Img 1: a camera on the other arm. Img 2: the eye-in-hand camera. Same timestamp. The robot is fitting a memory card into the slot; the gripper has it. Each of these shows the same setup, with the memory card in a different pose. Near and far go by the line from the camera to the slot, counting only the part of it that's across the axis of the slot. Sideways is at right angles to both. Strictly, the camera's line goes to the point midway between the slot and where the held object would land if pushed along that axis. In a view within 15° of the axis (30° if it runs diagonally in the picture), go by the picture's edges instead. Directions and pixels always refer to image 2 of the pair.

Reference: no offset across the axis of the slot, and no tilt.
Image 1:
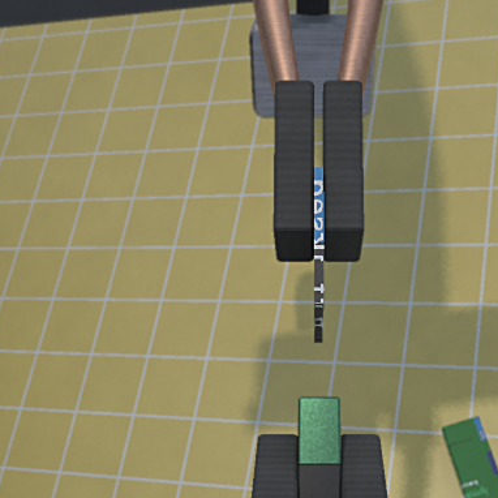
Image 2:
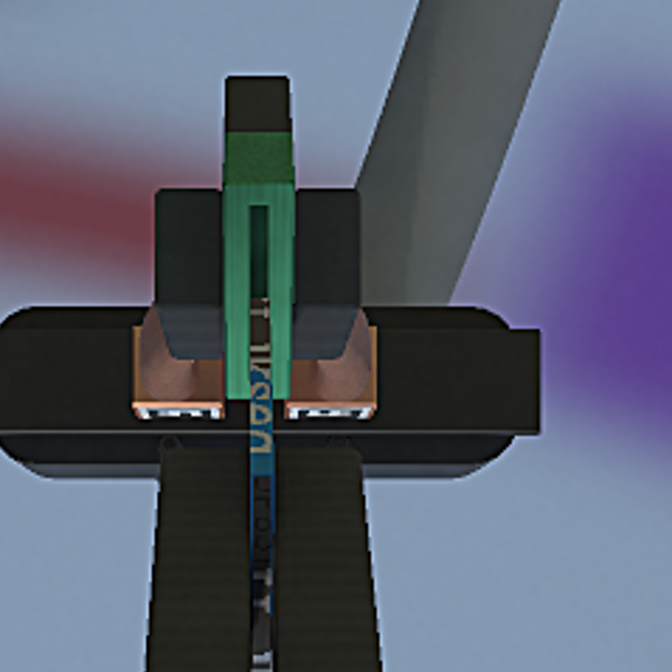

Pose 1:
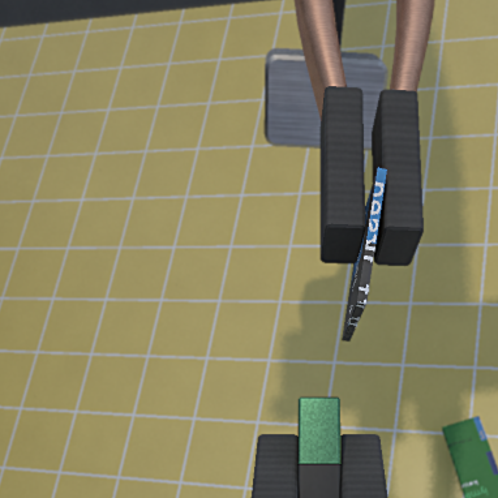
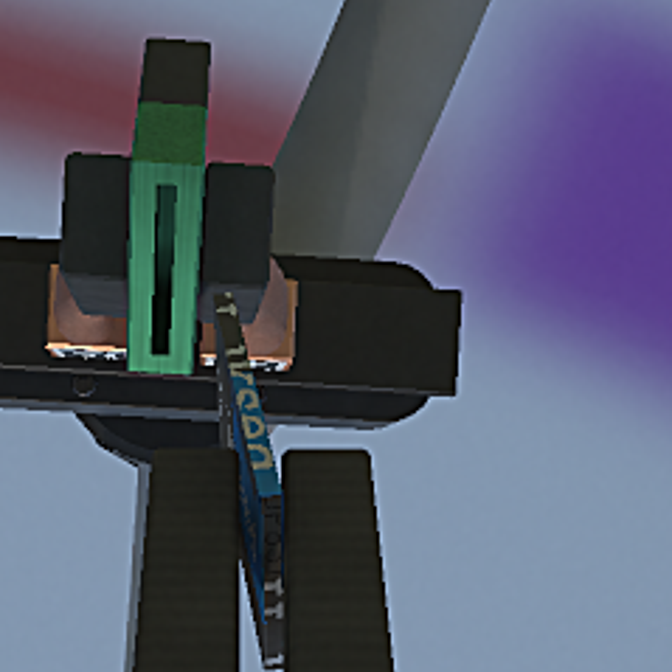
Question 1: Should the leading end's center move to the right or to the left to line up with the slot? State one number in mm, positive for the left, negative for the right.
8.0
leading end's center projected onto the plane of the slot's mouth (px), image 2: [229, 274]

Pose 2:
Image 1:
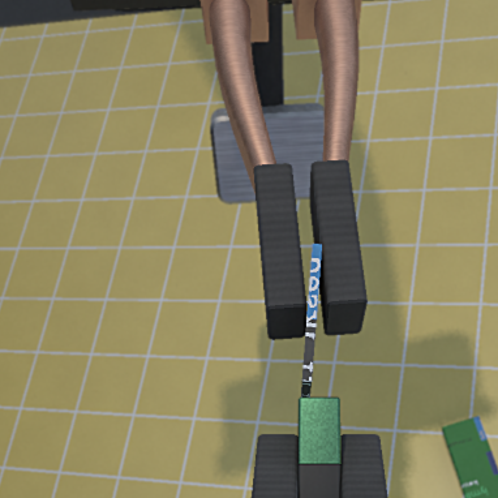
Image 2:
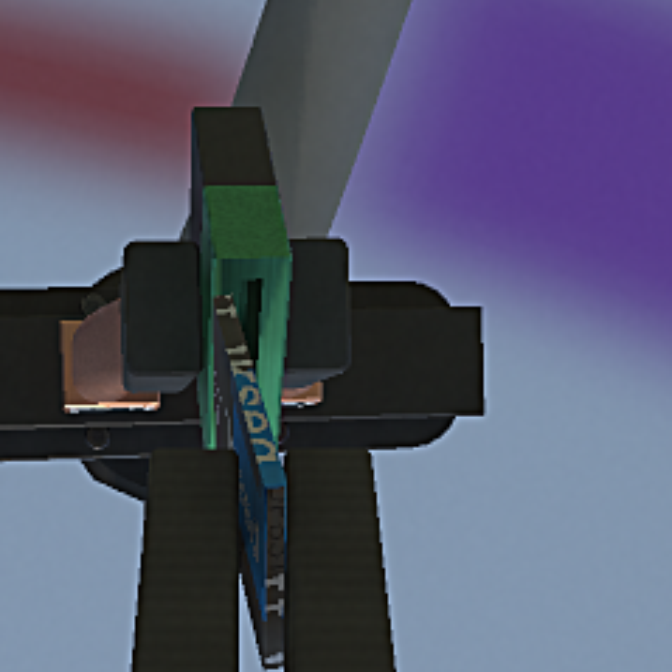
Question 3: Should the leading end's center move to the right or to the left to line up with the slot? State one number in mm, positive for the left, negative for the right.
-2.9
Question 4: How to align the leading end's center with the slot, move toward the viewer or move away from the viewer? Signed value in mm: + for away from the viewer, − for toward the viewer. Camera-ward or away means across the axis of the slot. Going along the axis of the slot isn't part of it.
0.9
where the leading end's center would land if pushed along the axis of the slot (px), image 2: [220, 366]

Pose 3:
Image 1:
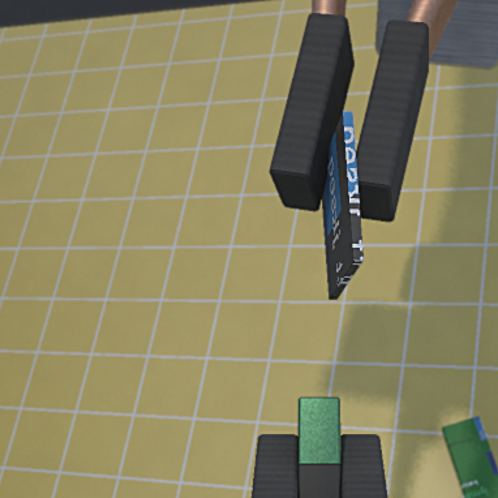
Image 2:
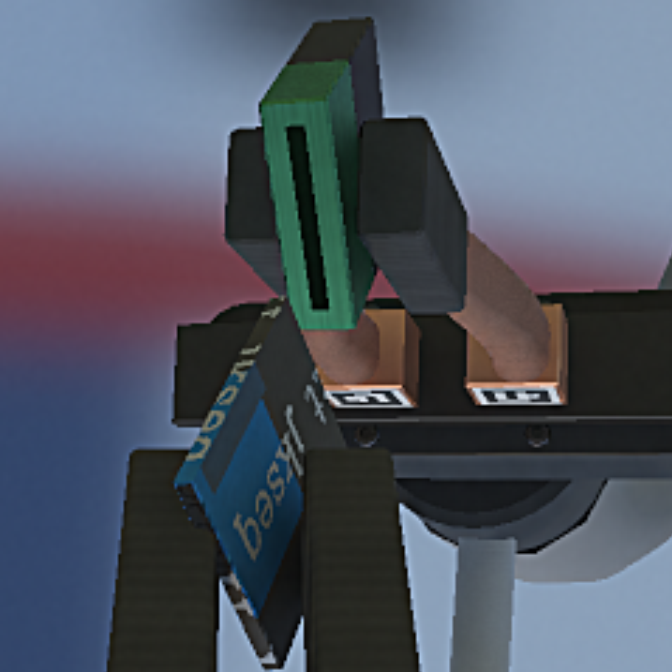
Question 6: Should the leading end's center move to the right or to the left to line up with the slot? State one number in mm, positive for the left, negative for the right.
8.9
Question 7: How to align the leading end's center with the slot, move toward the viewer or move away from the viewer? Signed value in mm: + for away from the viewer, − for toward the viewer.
-4.0
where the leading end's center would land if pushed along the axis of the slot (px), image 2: [361, 278]
